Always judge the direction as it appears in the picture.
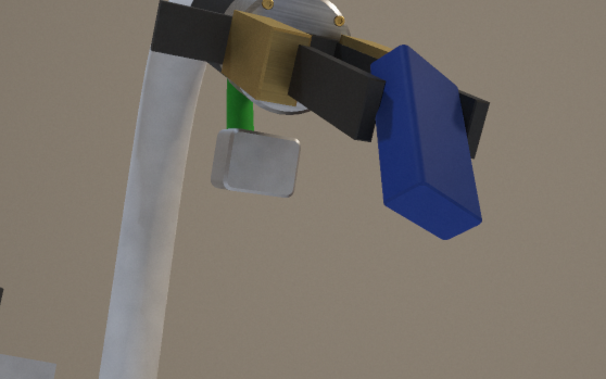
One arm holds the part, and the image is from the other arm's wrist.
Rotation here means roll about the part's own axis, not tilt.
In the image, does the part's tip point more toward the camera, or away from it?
toward
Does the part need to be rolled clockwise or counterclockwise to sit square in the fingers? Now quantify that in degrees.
counterclockwise, 24 degrees
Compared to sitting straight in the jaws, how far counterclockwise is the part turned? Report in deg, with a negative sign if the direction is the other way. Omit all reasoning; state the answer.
-24
